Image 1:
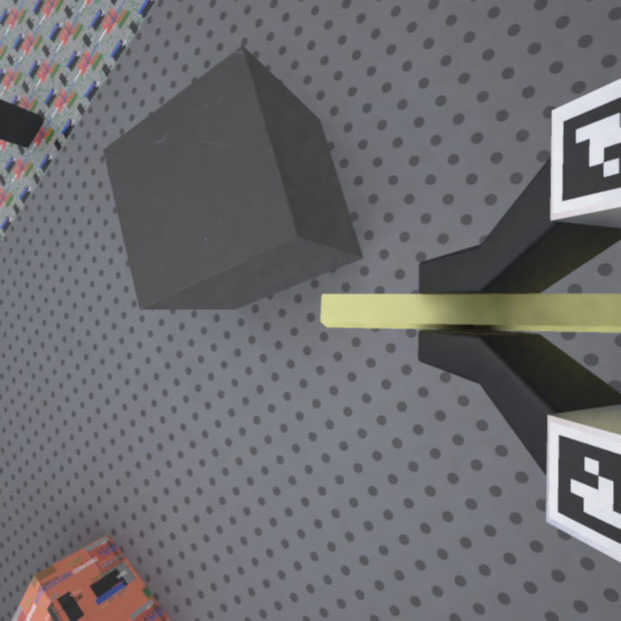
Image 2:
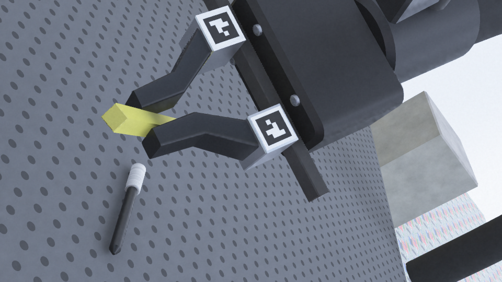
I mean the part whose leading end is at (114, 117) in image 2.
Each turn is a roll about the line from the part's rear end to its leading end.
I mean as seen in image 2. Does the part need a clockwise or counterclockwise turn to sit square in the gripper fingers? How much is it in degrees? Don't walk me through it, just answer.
clockwise, 13°
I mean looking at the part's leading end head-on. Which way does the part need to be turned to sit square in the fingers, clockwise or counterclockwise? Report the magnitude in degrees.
clockwise, 13°
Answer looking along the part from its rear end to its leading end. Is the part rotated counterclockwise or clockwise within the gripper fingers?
clockwise
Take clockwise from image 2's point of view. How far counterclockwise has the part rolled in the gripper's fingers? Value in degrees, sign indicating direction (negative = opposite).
13
